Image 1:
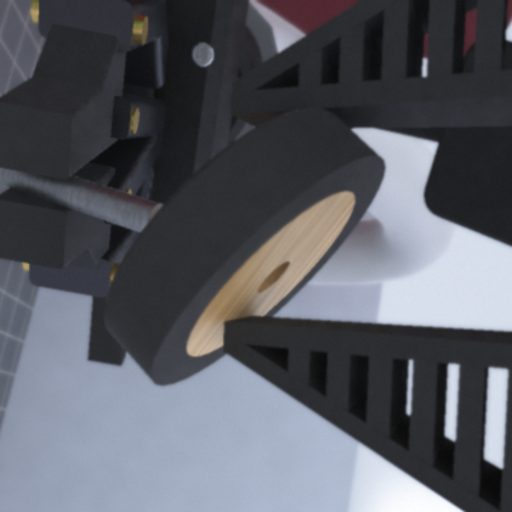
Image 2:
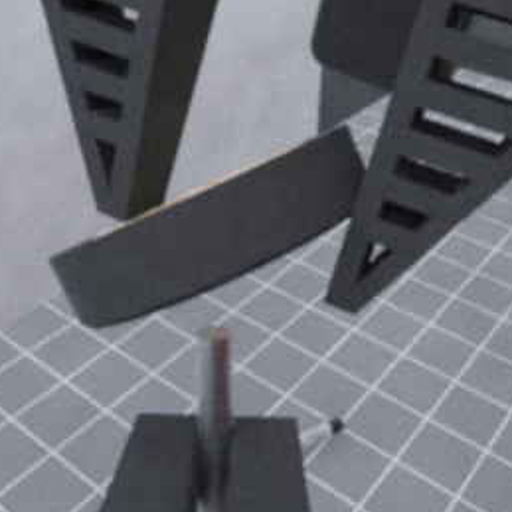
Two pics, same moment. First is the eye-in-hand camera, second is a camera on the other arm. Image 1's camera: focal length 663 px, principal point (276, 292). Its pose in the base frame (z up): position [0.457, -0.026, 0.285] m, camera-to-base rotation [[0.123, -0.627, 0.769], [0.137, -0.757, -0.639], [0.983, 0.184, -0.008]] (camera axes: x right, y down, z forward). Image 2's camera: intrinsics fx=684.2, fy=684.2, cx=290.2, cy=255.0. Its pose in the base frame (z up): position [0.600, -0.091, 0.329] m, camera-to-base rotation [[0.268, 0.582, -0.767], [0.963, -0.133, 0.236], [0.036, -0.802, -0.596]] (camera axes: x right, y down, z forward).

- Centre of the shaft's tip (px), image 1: (156, 220)
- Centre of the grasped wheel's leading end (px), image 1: (225, 227)
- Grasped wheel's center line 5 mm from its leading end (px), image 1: (250, 253)
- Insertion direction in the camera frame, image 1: [-0.90, -0.31, 0.31]
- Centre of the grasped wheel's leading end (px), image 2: (230, 256)
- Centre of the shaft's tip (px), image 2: (214, 332)
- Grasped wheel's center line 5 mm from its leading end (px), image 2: (214, 221)
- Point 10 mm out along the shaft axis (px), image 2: (213, 262)
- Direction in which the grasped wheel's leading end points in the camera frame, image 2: [0.41, 0.90, 0.16]
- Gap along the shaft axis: 10.8 mm
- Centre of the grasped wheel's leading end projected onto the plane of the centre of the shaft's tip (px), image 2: (231, 332)
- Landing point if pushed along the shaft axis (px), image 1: (157, 205)
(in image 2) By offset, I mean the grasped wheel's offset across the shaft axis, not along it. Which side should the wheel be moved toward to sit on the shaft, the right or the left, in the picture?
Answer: left
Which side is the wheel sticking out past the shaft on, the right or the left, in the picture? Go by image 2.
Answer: right
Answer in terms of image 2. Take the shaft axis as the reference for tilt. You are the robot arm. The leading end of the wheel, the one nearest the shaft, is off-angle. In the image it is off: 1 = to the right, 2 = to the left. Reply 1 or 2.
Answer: 1
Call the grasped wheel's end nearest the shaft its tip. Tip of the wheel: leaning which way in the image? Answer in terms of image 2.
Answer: Right
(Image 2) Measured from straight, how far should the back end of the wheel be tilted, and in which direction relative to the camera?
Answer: 10°, toward the camera
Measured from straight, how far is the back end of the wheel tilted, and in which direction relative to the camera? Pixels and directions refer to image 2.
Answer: 10°, away from the camera
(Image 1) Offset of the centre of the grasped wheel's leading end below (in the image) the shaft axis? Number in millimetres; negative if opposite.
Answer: -2.0
